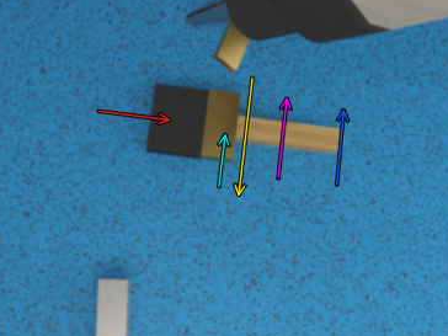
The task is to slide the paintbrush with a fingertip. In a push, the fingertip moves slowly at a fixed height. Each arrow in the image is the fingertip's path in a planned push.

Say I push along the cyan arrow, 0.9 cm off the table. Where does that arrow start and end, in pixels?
From [218, 186] to [225, 135]

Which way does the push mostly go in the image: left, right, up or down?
up

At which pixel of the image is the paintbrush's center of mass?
[226, 127]

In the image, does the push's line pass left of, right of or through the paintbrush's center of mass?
Through it

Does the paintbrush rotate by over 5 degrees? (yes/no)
no
